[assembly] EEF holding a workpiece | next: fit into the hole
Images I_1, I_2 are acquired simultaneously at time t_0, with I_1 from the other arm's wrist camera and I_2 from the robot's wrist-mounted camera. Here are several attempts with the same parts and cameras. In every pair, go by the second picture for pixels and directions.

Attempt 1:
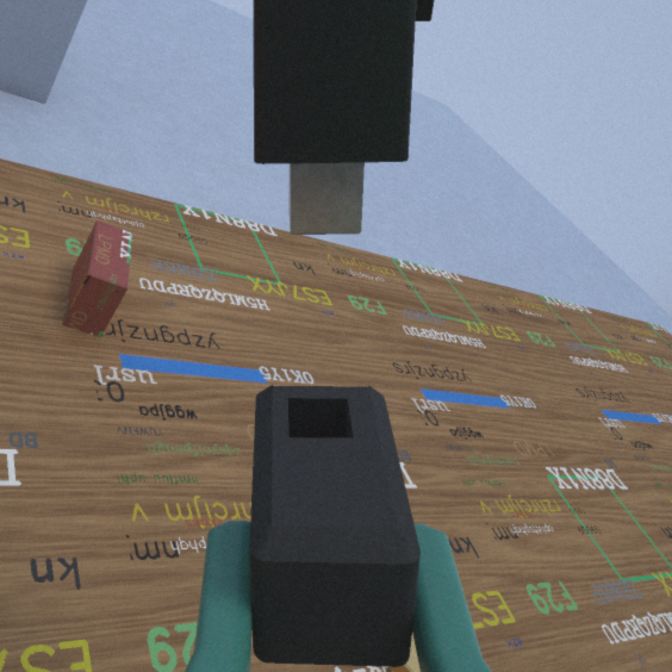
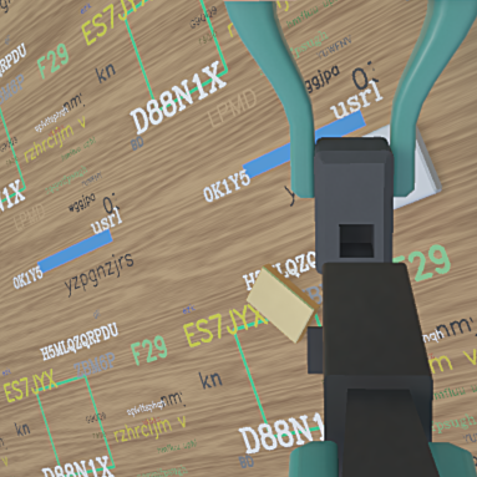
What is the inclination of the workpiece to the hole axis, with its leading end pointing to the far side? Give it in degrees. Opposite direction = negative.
0
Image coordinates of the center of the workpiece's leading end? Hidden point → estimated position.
(361, 289)

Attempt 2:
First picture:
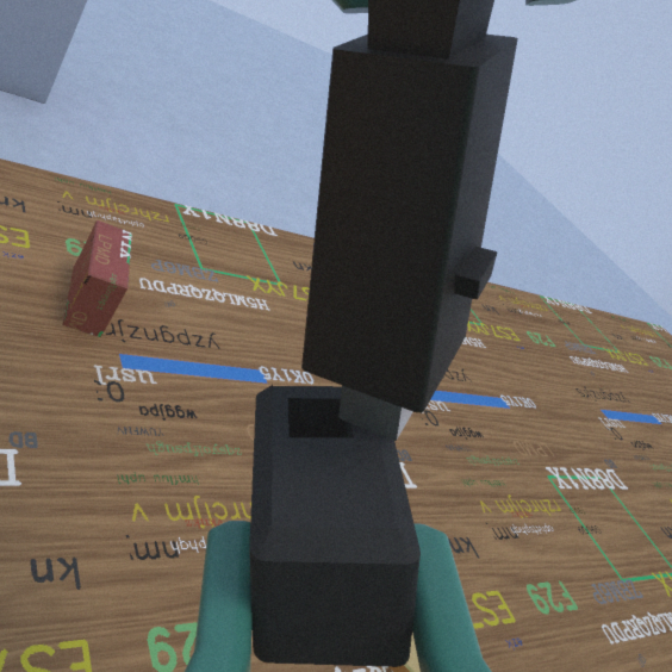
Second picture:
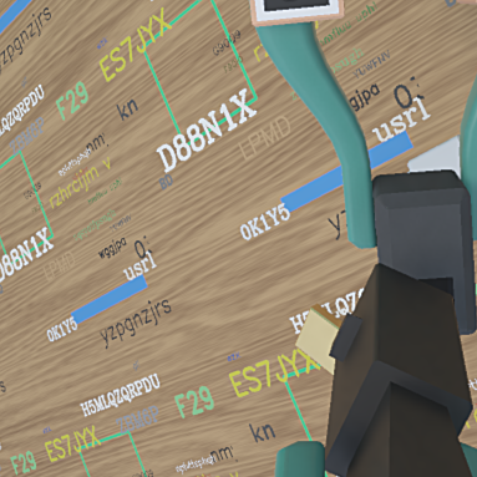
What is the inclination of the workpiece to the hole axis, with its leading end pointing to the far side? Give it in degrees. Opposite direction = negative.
3
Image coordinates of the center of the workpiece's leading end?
(393, 303)

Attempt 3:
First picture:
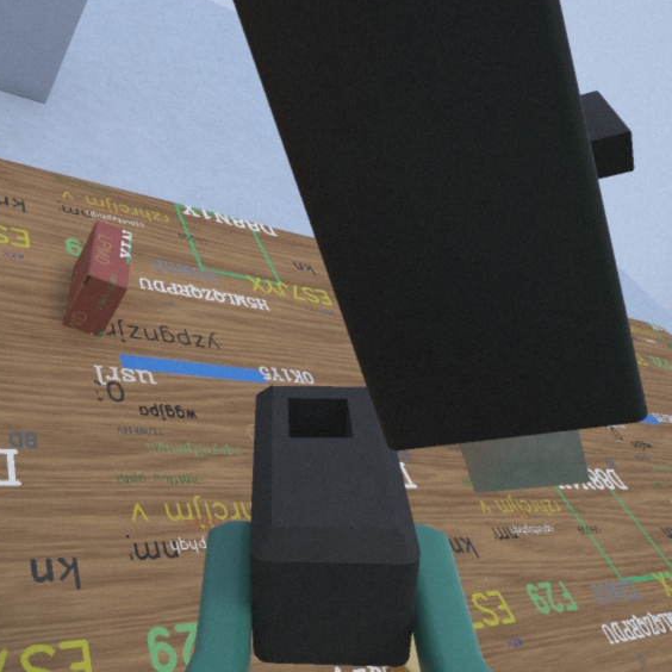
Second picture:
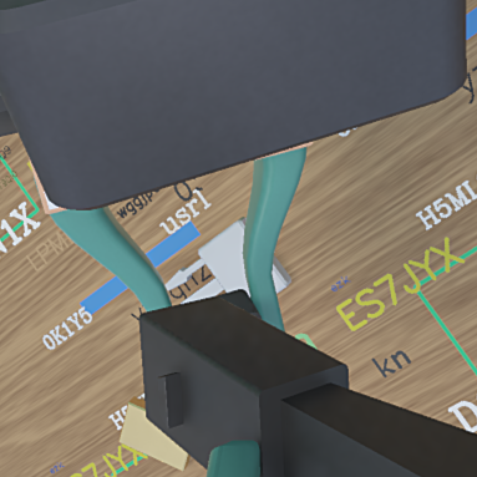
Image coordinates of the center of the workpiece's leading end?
(160, 340)

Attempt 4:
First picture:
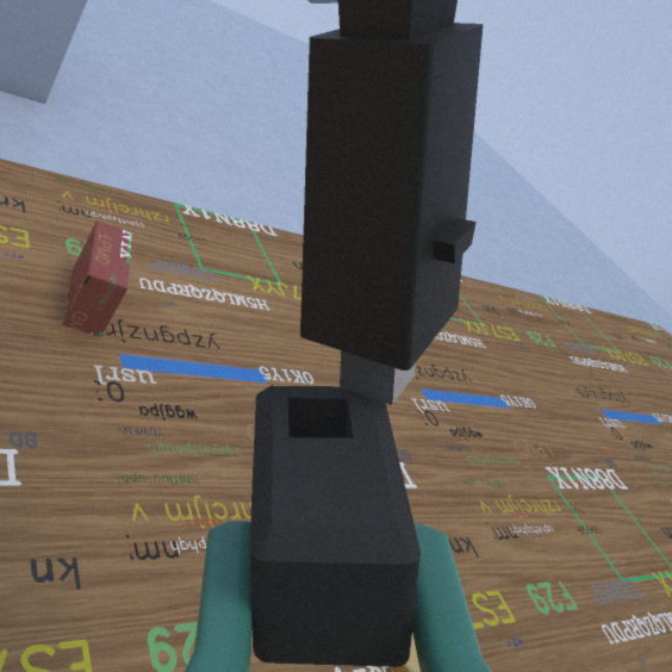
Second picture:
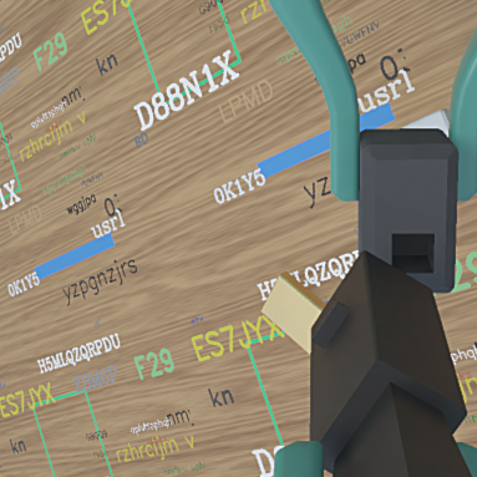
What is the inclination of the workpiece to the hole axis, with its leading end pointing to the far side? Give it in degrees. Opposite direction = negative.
0
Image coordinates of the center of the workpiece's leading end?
(368, 289)

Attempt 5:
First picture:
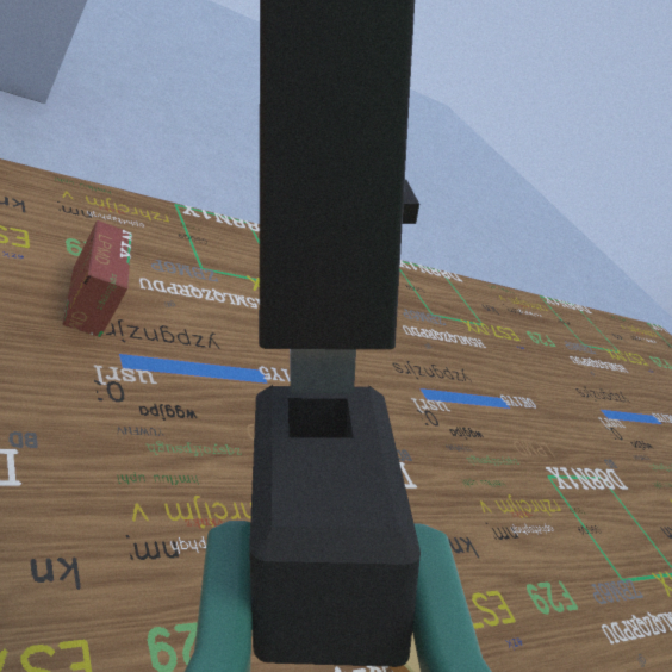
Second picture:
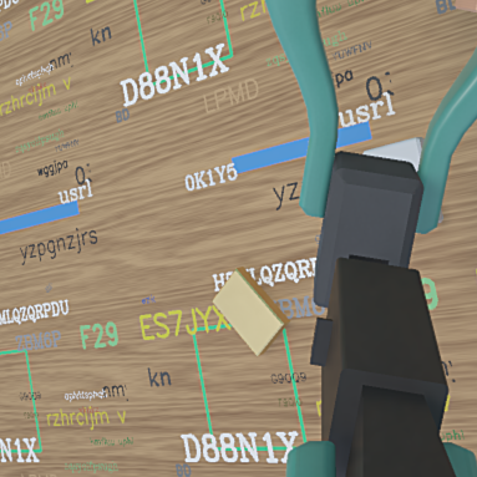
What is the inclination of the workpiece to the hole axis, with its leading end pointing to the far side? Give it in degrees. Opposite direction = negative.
0
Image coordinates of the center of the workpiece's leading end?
(367, 289)

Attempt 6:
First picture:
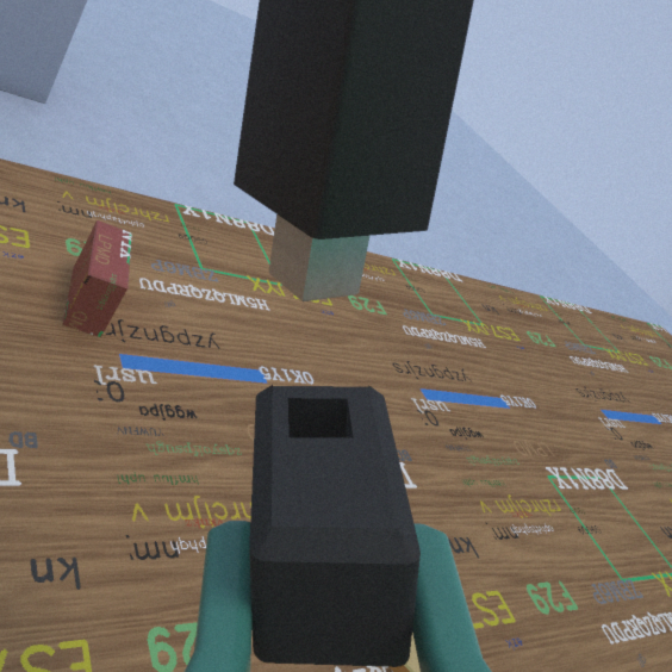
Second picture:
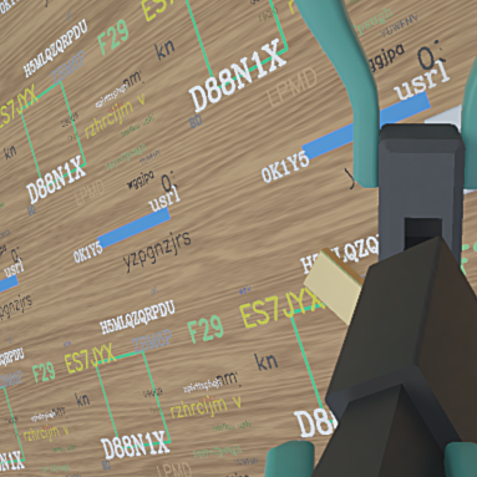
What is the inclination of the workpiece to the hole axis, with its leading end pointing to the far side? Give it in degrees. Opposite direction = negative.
-2
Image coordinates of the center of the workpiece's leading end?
(433, 269)
